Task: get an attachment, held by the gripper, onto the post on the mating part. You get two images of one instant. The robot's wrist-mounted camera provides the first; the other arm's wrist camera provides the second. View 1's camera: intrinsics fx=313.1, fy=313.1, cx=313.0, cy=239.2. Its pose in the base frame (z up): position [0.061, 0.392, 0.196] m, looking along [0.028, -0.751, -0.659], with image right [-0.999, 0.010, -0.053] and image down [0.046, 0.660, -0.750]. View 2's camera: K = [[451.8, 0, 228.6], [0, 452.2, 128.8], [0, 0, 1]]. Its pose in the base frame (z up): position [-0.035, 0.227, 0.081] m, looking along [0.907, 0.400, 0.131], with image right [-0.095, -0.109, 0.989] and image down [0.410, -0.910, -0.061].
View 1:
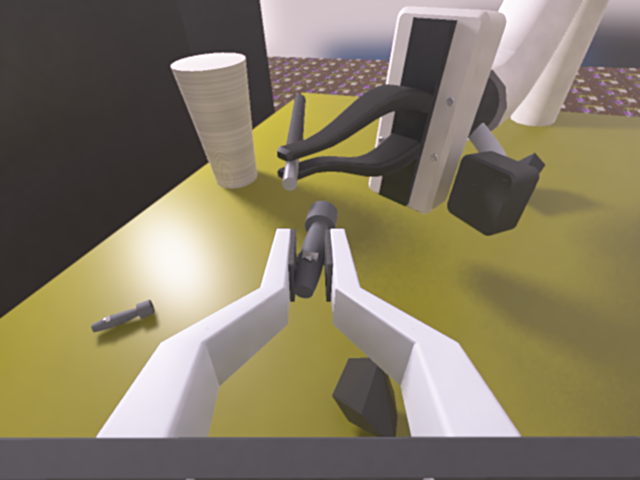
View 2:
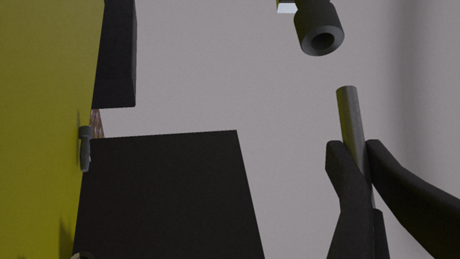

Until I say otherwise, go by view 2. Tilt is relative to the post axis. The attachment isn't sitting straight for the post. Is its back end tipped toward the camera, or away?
Away
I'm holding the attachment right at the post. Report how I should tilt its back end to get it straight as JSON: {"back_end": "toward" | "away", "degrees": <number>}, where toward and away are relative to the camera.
{"back_end": "toward", "degrees": 8}
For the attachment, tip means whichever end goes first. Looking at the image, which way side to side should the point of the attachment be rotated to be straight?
Left
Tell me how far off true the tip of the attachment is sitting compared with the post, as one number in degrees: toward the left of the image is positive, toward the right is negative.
-8°
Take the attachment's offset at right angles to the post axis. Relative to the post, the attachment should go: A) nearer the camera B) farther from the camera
B
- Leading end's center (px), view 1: (323, 212)
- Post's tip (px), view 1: (289, 183)
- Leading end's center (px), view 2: (322, 41)
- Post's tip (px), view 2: (346, 90)
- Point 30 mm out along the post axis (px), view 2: (333, 5)
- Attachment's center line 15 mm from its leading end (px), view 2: (310, 3)
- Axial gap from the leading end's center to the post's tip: 7 mm
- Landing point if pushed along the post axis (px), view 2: (325, 64)
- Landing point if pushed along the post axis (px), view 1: (323, 203)
